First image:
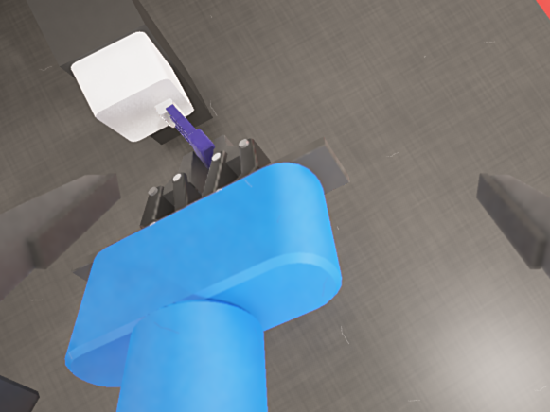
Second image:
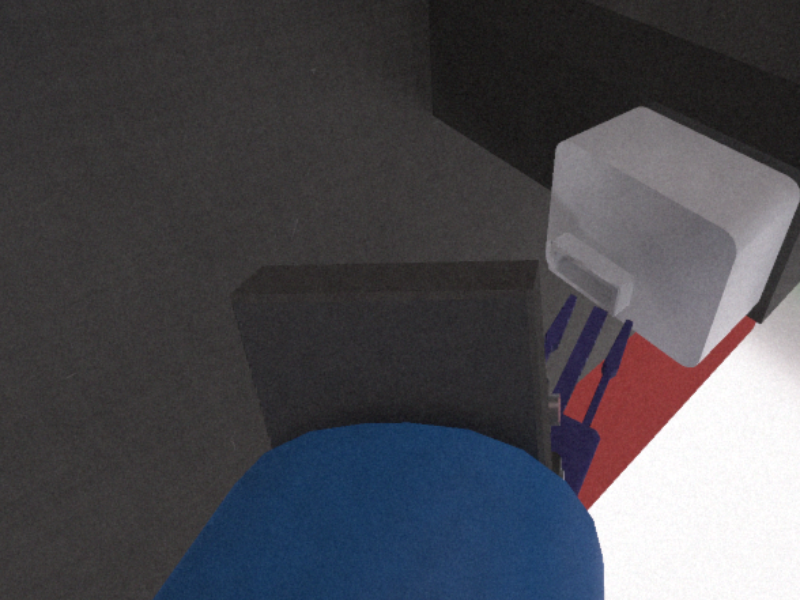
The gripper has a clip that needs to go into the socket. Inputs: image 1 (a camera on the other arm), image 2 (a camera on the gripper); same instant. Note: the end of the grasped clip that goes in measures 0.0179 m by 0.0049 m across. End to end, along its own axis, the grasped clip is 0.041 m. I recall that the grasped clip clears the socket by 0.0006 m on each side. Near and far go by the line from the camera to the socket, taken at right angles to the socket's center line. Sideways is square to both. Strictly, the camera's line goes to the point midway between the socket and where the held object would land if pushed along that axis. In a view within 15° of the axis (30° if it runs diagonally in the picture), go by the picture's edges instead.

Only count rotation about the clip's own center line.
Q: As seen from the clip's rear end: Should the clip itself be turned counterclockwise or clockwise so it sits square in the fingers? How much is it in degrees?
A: Counterclockwise, 21°
